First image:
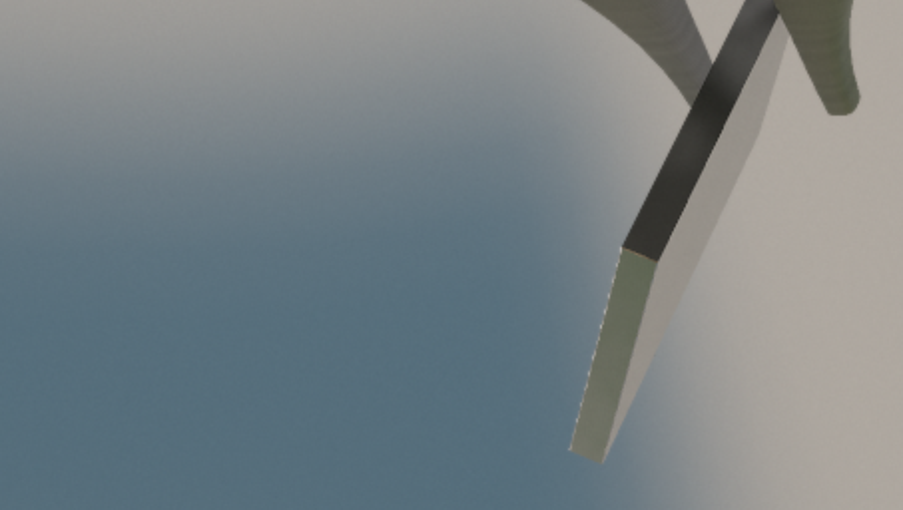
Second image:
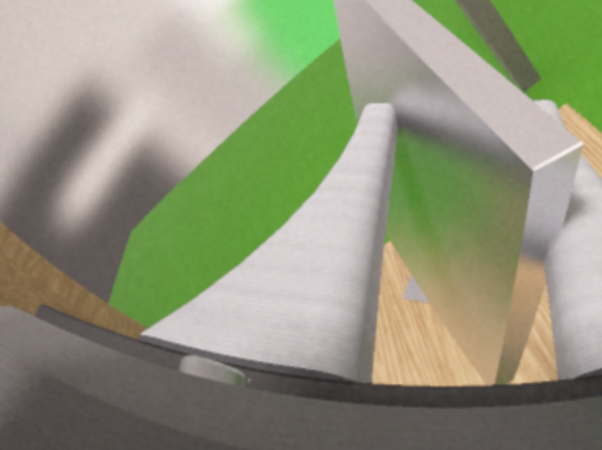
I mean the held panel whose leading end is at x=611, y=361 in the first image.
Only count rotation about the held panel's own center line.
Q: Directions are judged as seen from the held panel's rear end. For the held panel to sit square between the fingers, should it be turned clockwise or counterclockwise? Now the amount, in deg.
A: Clockwise, 31 degrees
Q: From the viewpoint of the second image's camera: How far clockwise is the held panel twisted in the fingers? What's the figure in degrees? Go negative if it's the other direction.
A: -31
